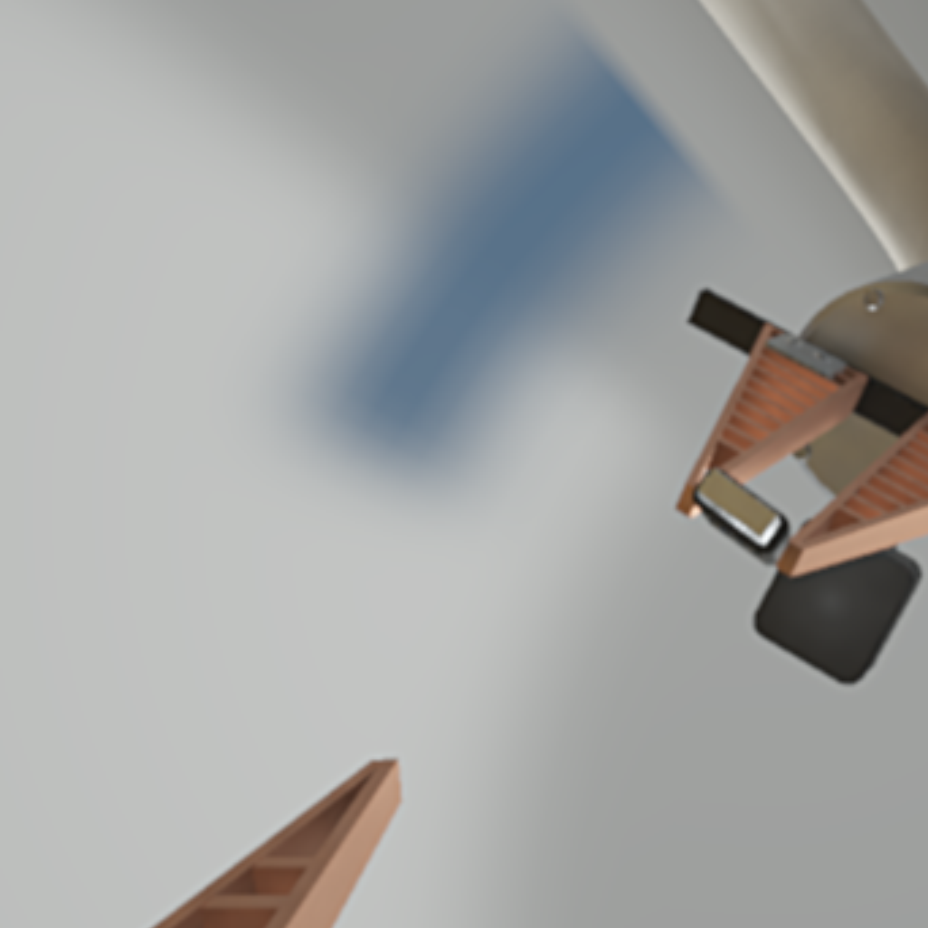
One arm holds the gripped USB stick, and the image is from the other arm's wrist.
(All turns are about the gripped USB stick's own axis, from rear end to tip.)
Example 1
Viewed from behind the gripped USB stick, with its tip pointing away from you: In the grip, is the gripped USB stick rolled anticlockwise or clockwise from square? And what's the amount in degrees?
Anticlockwise, 6 degrees
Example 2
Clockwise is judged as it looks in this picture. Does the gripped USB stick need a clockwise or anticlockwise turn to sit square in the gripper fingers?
Anticlockwise
